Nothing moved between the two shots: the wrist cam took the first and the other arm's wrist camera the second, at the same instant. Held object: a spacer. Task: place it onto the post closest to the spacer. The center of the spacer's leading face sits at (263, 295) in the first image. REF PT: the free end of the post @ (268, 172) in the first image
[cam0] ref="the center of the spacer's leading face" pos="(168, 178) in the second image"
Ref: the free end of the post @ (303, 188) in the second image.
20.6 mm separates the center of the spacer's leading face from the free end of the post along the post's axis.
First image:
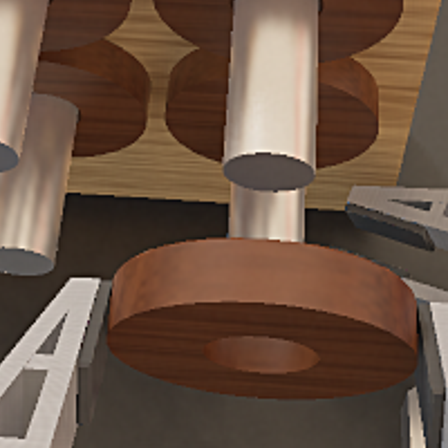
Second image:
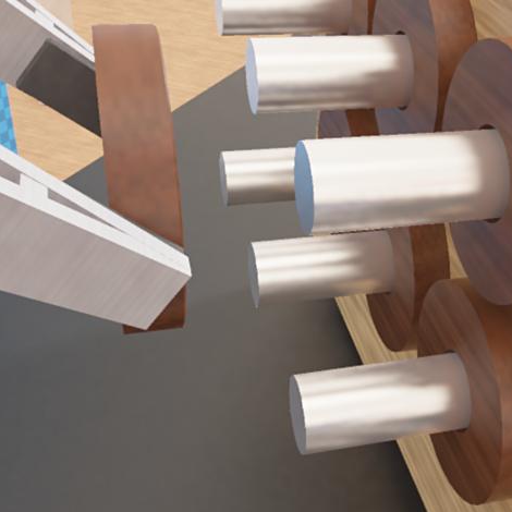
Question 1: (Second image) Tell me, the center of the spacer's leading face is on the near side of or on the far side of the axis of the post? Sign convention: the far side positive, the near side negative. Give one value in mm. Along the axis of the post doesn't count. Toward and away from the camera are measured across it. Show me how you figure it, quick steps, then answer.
The second image: leading end at (168, 178), post at (303, 188)
The first image: leading end at (263, 295), post at (268, 172)
Let g be the gap along the axis, d the offset away from the second image's camera, and s the offset downward in the second image
s ≈ -2.9 mm
In the second image it looks 19.9 mm out along the axis: 0.98 g + 0.2 d = 19.9
In the first image it looks 0.0 mm across the axis (right is positive): -0.88 d + 0.47 s = 0.0
Solving: g = 20.6 mm, d = -1.5 mm
So: -1.5
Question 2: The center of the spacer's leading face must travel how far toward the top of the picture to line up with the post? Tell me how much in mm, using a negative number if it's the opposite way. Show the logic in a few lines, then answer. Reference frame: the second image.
Leading end at (168, 178), post at (303, 188)
Gap along the axis ≈ 20.6 mm
Pushed straight on, it lands at (304, 169)
Its miss has a component of 18.4 px toward the top of the picture
Scale that way ≈ 6.4 px/mm
Offset = 18.4 / 6.4 = 2.9 mm
So: -2.9
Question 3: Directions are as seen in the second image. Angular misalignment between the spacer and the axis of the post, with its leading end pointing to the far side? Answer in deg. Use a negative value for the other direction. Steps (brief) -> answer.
If it were straight, the spacer would be seen about 87° from end-on
It's seen about 87° from end-on
Its tail end leans 87 - 87 = 0°
So: 0
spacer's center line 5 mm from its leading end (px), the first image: (261, 329)
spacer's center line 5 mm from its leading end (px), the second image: (133, 181)
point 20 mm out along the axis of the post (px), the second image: (174, 197)
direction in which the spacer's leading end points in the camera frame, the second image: [0.95, -0.10, 0.29]
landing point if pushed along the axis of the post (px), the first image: (269, 164)
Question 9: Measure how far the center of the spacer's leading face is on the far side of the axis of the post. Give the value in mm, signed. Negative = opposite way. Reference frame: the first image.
-3.3
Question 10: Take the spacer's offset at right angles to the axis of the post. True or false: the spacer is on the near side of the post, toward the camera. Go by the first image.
True
